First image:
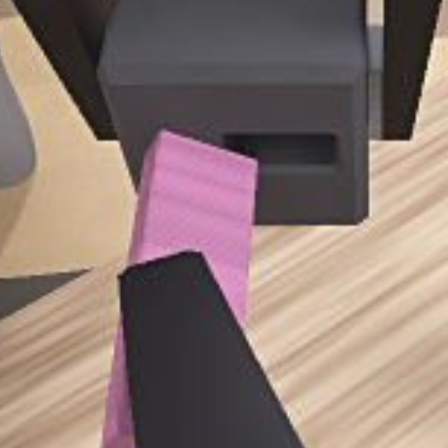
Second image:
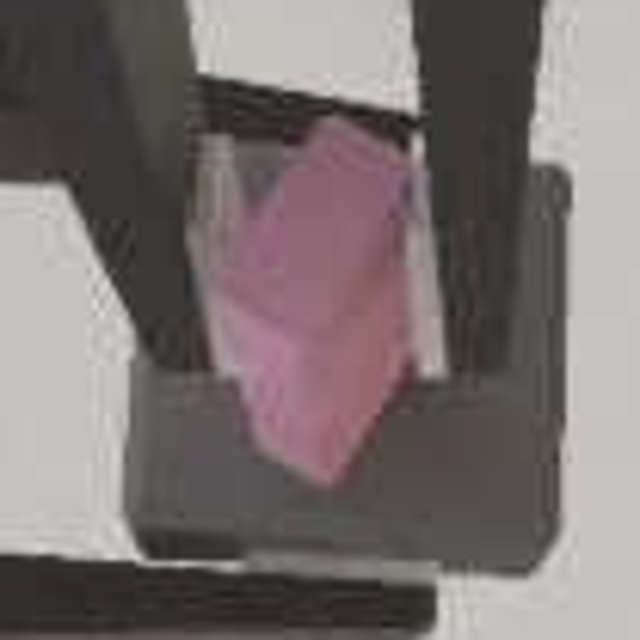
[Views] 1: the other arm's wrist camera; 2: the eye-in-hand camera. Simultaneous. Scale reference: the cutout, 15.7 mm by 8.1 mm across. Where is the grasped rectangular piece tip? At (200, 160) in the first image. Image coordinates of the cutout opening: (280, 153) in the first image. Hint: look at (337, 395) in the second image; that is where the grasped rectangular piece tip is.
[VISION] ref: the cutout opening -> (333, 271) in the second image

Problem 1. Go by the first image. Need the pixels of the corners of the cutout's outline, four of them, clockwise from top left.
(221, 136), (335, 136), (336, 170), (227, 170)

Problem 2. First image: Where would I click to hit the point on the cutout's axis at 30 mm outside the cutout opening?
(268, 347)

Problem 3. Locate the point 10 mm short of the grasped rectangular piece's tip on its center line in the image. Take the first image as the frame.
(193, 217)

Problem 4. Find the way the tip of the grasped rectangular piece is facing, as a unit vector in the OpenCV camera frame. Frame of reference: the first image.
[0.00, -0.77, 0.63]

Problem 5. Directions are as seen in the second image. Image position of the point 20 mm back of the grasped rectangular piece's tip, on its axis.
(328, 331)

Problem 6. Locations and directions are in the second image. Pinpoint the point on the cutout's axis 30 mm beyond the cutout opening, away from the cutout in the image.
(339, 151)

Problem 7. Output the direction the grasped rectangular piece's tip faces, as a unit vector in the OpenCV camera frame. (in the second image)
[-0.11, 0.26, 0.96]

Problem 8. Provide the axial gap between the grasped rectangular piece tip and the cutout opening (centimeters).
0.04

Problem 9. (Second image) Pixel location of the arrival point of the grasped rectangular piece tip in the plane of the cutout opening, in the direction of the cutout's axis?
(337, 396)

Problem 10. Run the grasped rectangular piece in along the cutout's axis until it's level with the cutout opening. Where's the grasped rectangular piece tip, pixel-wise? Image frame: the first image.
(201, 157)

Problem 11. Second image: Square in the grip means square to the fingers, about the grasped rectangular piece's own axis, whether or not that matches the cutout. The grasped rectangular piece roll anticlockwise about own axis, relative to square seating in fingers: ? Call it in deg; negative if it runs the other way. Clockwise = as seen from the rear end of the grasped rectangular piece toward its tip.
-29

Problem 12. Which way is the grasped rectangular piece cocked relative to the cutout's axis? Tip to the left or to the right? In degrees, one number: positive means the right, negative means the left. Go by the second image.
+3

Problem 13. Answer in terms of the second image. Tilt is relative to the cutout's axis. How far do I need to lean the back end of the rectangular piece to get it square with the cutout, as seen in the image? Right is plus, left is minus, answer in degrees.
3°

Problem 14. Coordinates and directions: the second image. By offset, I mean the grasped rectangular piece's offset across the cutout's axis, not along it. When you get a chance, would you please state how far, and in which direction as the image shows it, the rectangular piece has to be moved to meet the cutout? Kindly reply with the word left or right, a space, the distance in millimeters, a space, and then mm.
left 0.9 mm

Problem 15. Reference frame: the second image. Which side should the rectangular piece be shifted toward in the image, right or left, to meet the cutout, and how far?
Left, 0.9 mm

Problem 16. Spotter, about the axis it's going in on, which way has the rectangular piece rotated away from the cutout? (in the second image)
Clockwise

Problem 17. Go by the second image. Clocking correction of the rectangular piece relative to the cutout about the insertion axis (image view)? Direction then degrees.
CCW 28 deg

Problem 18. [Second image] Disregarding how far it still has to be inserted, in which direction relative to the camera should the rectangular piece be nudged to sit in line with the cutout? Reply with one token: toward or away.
away

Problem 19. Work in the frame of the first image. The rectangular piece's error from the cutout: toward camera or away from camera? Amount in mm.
Away from camera, 2.8 mm.
